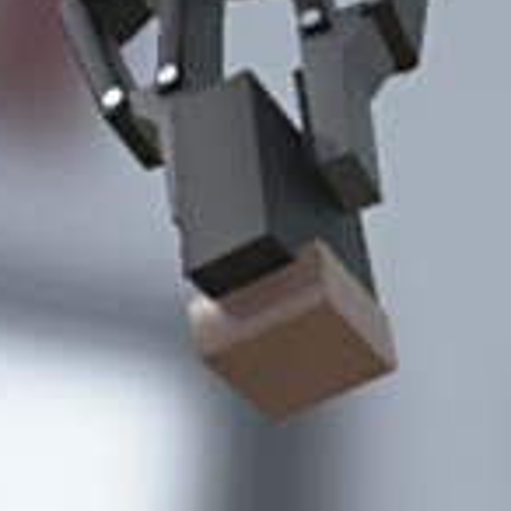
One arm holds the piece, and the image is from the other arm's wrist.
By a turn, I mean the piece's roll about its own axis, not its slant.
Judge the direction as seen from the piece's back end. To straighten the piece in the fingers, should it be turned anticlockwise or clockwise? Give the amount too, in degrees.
7 degrees anticlockwise

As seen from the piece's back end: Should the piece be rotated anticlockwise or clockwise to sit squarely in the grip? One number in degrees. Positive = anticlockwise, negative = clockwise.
7

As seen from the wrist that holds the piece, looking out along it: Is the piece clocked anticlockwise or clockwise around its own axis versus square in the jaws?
clockwise
